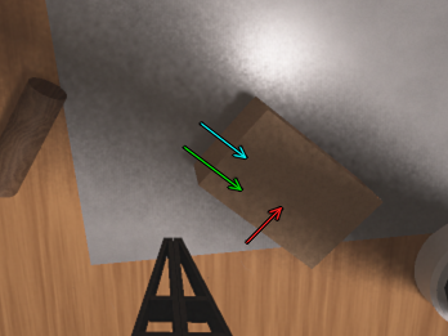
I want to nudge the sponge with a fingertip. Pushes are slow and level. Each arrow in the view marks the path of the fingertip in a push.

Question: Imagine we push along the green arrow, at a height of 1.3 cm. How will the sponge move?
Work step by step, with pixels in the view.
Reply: The push goes from (184, 147) to (240, 189).
In the view, it goes mostly right.
The center of mass is at (283, 182).
The push's line passes below the center of mass.
Pushing right, below the center of mass, turns it counterclockwise.
Answer: It slides, and turns counterclockwise by about 15° (seen from above).
